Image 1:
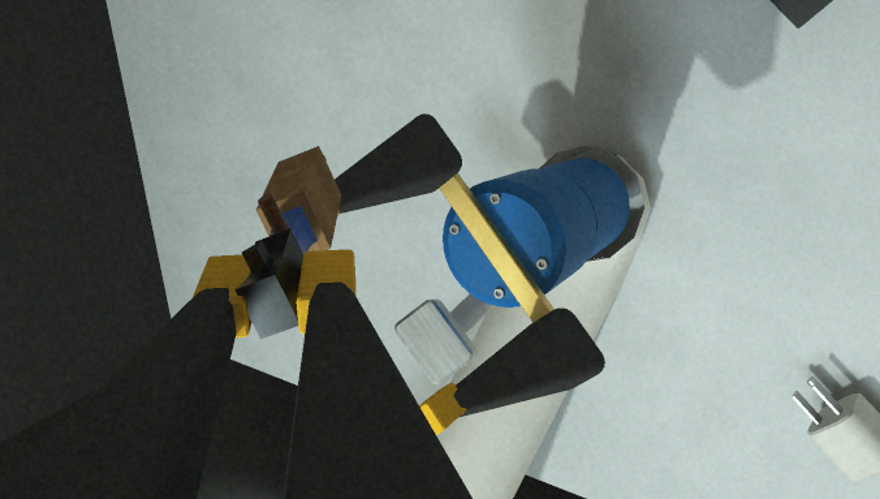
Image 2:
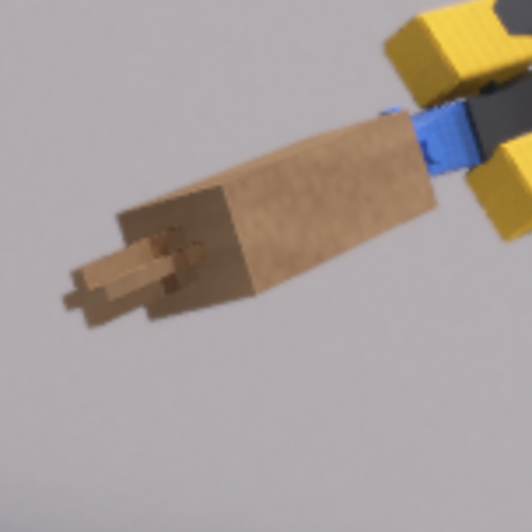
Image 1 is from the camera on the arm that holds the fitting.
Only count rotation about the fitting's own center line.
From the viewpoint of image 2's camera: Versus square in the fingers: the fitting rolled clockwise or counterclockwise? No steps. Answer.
clockwise
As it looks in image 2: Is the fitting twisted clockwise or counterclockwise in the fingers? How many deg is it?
clockwise, 20°
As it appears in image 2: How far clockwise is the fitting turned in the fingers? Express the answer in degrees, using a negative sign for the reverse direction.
20
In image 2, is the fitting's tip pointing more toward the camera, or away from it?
toward
